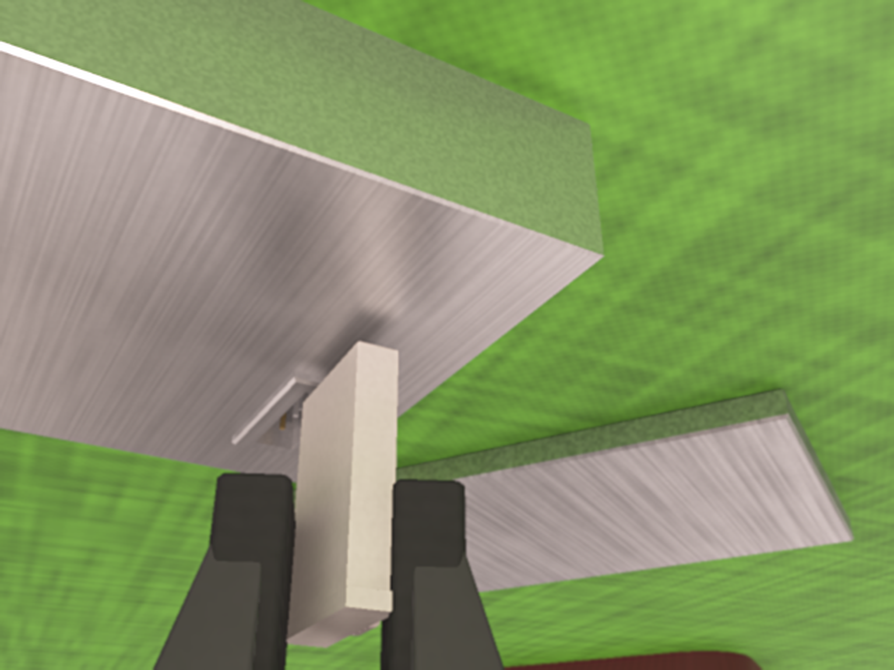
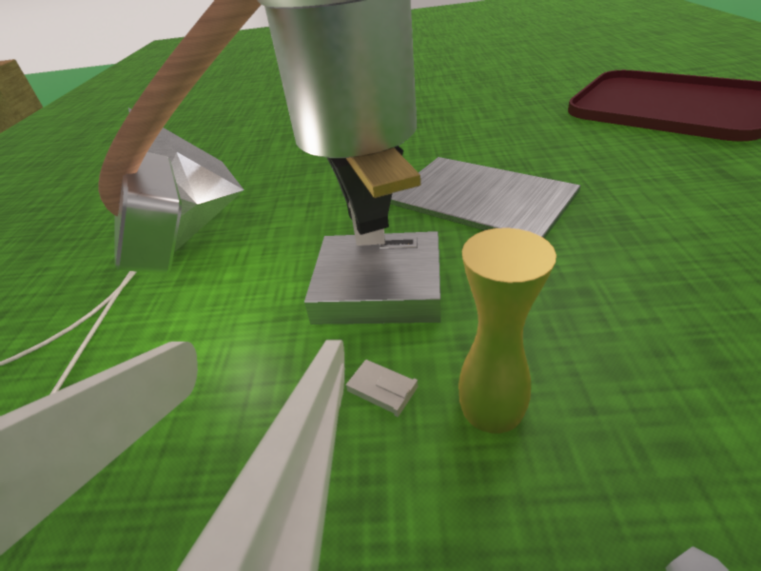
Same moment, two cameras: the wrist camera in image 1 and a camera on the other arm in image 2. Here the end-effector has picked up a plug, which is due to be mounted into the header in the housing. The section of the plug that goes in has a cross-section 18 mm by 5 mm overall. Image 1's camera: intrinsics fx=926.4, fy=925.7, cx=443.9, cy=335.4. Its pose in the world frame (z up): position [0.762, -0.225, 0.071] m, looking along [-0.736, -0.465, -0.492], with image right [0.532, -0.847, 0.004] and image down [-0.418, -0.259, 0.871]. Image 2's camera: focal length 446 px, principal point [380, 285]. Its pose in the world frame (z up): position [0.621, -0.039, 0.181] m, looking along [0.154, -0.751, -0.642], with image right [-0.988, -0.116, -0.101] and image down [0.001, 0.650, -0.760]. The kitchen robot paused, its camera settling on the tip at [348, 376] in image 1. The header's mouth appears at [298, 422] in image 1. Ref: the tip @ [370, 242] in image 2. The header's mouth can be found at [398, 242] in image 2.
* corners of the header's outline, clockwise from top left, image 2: [384, 240], [413, 239], [413, 244], [383, 245]
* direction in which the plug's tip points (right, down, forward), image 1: [0.00, -0.87, 0.49]
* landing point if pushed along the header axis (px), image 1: [348, 370]
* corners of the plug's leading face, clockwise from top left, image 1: [358, 339], [398, 349], [339, 408], [303, 400]
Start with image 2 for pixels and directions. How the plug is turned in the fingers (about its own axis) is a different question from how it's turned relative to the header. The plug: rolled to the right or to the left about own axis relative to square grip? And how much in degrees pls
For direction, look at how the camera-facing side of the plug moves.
left, 21 degrees
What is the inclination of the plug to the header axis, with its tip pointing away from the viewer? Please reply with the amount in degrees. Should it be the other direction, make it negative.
0
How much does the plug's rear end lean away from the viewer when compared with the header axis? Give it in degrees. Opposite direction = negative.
0
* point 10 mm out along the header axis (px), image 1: [292, 492]
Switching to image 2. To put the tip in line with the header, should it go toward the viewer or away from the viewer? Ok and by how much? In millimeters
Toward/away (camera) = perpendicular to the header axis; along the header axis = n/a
toward, 1.8 mm
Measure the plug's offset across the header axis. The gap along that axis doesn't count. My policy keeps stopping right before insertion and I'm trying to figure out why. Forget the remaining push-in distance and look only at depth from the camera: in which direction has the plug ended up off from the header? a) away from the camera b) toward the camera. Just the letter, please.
a
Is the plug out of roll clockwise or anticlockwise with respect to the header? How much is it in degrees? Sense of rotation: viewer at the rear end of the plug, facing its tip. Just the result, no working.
anticlockwise, 3 degrees
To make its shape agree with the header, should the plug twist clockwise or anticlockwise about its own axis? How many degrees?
clockwise, 3 degrees
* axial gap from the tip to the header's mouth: 0.8 mm
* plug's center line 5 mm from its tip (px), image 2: [370, 236]
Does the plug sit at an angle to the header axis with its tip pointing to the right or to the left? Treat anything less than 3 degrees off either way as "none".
none
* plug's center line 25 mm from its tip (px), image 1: [337, 582]
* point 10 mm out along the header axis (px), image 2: [397, 229]
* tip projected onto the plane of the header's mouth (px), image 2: [371, 243]
